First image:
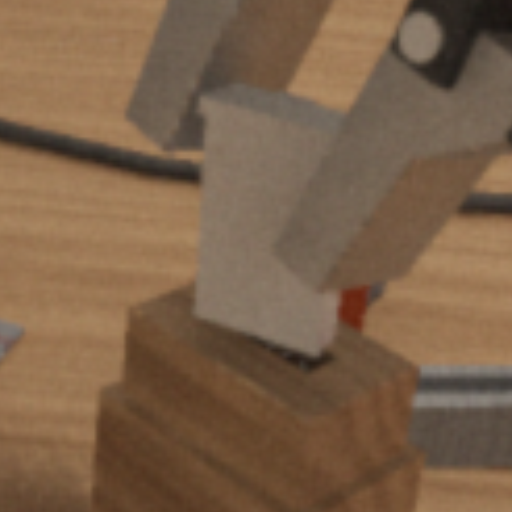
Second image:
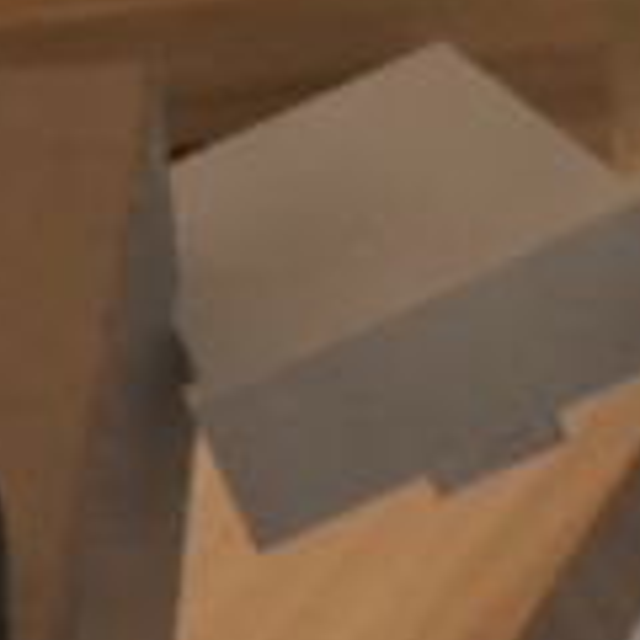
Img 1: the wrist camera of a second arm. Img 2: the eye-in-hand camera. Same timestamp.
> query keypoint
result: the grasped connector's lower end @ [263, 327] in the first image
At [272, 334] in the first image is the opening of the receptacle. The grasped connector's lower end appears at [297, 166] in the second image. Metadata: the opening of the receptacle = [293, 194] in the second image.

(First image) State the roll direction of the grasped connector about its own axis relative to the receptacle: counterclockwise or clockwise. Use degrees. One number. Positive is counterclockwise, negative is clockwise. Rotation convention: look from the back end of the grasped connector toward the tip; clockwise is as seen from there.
18

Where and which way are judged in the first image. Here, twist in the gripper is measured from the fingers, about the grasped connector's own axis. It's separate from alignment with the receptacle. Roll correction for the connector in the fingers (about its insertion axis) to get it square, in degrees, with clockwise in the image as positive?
20°

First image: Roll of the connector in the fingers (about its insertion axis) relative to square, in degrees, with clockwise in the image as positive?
-20°

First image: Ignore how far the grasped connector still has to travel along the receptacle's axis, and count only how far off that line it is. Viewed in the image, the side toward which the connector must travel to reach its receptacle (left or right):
Right

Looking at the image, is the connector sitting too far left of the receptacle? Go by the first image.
Yes

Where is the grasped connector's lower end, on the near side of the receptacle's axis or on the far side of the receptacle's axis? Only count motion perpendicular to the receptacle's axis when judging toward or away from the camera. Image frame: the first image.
Near side

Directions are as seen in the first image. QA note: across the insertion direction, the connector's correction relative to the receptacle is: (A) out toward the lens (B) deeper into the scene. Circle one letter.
B

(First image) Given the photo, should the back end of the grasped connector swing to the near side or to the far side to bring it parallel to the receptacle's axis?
Far side

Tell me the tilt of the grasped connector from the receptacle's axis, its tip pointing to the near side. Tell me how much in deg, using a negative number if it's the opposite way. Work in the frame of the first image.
-3

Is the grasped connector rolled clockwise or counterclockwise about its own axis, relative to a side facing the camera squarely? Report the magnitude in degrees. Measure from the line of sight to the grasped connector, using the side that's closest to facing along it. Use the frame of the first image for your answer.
Clockwise, 23°

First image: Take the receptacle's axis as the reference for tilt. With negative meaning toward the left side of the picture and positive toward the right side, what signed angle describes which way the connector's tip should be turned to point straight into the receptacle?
-2°

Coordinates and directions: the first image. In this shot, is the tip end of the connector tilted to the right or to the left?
It's tilted to the right.
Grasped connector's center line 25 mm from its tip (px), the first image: [281, 130]
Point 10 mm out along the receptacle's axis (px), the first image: [282, 258]
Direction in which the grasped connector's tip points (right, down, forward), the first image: [-0.02, 0.81, 0.59]
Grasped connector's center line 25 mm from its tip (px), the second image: [443, 344]
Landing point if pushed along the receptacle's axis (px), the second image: [289, 155]
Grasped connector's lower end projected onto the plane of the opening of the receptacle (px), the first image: [262, 339]

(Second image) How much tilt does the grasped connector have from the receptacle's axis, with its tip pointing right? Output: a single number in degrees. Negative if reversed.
1

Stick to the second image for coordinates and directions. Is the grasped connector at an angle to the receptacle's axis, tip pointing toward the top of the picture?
No

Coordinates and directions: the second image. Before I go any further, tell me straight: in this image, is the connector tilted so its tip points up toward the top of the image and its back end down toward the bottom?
No
